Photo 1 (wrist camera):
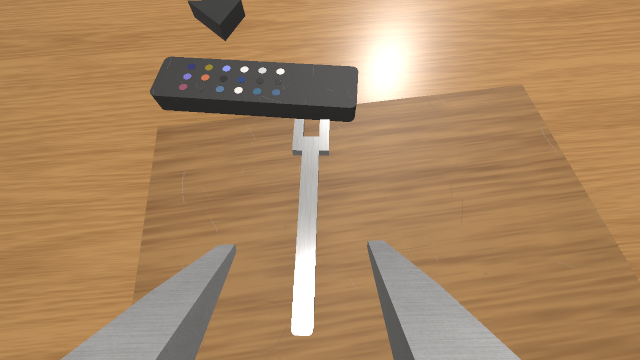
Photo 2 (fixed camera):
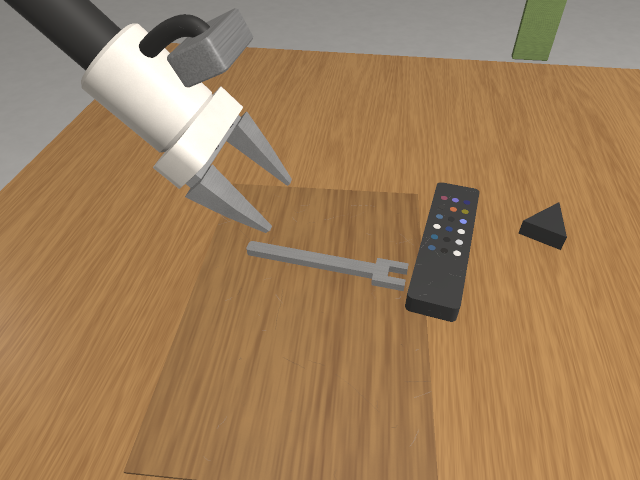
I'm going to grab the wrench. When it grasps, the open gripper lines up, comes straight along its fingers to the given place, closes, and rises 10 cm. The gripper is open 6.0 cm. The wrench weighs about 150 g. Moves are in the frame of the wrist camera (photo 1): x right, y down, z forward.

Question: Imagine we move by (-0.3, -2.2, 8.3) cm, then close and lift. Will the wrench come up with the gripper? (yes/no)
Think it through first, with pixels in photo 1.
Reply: Open fingertips: (264, 192) and (344, 190)
Their height above the table: 0.4 cm
Way in: clear.
The fingers overlap it by 0.7 cm from their tips.
Width at the pads: 1.3 cm
Once gripped, the pads press on it head-on.
Weight: about 150 g
Center of mass: (308, 201)
The pads can hold that.
Answer: yes

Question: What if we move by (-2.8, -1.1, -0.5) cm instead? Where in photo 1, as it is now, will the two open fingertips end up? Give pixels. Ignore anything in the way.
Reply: (168, 225) and (304, 222)

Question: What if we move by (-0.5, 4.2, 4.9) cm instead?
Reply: (250, 295) and (346, 293)

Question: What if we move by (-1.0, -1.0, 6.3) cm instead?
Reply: (249, 210) and (337, 207)

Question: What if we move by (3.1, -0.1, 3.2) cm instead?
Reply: (307, 232) and (413, 230)

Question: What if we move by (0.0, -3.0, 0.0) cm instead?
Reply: (235, 182) and (367, 179)

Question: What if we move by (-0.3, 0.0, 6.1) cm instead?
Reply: (258, 225) and (347, 223)

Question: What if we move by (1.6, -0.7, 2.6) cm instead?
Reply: (279, 223) and (389, 220)

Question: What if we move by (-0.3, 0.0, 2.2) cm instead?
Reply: (241, 237) and (354, 234)
